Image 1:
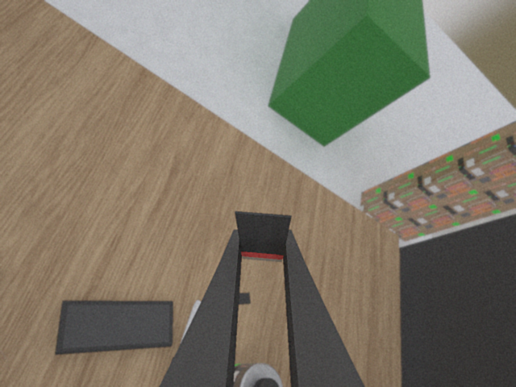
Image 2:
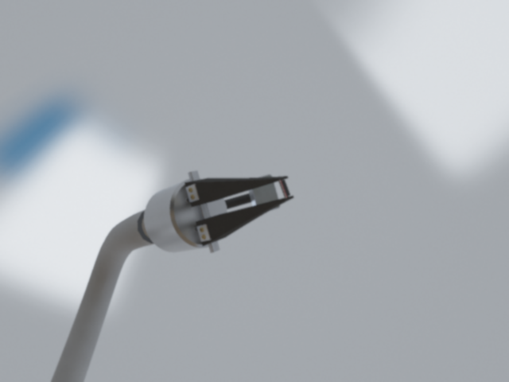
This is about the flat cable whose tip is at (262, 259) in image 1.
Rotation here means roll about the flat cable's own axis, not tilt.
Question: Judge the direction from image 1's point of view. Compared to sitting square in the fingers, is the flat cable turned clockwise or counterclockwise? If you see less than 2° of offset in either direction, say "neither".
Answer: clockwise
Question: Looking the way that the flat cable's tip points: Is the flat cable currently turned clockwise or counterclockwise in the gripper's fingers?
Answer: clockwise
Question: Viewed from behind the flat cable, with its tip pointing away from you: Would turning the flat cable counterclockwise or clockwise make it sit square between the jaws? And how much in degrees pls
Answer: counterclockwise, 5°
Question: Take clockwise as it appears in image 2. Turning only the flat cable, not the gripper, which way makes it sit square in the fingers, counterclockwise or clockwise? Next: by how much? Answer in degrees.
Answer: clockwise, 5°
